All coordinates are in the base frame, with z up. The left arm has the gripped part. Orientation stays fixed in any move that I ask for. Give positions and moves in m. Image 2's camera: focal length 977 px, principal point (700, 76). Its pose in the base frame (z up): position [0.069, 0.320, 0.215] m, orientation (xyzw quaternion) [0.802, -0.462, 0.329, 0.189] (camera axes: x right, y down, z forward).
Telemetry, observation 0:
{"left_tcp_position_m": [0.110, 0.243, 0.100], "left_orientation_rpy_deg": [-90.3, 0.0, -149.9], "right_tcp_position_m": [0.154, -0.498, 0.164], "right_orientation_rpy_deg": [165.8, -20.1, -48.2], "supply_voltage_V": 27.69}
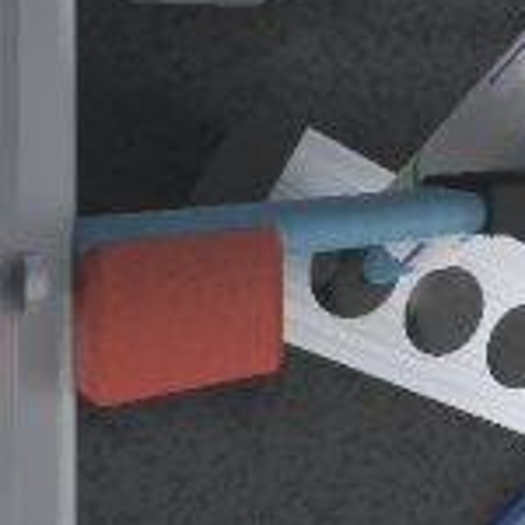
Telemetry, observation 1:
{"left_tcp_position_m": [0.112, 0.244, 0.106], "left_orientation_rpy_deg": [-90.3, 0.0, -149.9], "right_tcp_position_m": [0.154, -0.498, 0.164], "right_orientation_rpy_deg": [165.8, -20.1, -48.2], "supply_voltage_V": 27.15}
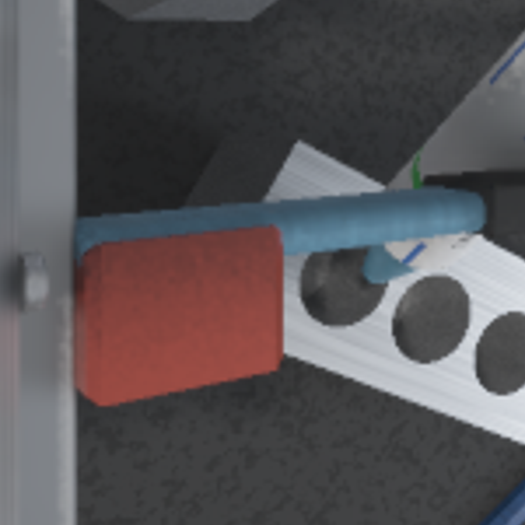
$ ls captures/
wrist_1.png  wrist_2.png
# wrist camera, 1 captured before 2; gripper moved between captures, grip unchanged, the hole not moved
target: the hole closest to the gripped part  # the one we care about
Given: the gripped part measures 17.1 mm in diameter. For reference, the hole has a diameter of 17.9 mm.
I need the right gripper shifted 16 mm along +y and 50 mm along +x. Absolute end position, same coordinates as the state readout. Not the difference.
[0.204, -0.482, 0.164]

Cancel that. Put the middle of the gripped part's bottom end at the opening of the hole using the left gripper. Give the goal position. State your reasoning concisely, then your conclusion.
Now at [0.112, 0.244, 0.106]
Move by [0.000, 0.000, -0.007]
x: 0.112 + 0.000 = 0.112
y: 0.244 + 0.000 = 0.244
z: 0.106 - 0.007 = 0.099
Final answer: [0.112, 0.244, 0.099]
